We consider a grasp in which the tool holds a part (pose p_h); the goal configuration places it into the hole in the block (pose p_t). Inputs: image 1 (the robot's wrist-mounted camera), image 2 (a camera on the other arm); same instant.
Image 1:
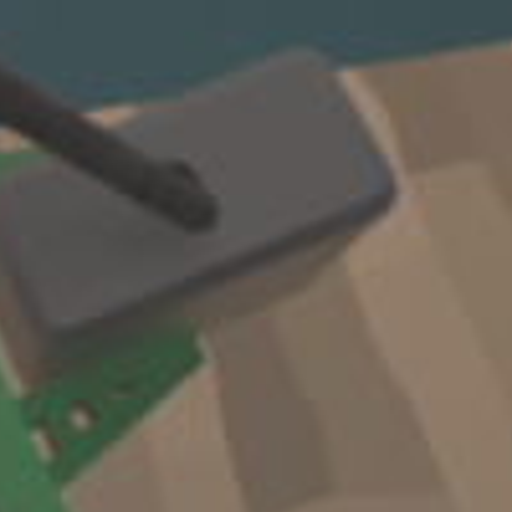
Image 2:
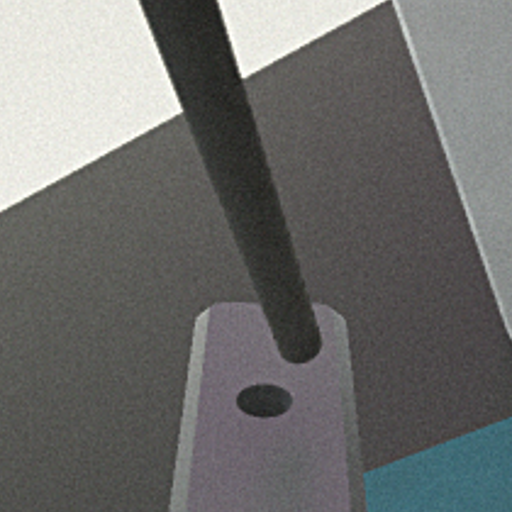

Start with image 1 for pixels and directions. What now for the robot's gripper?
Tilt the part's rear end 27° right and 5° toward the bottom of the picture, pivoting on its tip. Move the part 1 mm left and 3 mm toward the top of the picture. Then push it straight in.
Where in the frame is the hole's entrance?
(173, 190)
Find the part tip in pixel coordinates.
(197, 210)
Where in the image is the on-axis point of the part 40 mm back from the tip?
(25, 109)
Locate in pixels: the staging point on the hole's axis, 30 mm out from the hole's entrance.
(201, 130)
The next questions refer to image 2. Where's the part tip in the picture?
(300, 344)
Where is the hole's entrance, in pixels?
(264, 400)
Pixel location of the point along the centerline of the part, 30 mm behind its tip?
(219, 117)
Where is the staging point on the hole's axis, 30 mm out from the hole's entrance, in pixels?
(266, 115)
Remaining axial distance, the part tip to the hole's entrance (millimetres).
7 mm
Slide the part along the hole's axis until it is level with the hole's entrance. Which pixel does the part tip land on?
(298, 400)
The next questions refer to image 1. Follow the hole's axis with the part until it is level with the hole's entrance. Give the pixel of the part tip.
(191, 222)
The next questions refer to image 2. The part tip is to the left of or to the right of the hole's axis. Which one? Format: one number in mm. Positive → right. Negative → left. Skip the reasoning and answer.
+4
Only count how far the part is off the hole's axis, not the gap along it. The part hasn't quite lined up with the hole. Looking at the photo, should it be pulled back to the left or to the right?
It should be pulled back to the left.
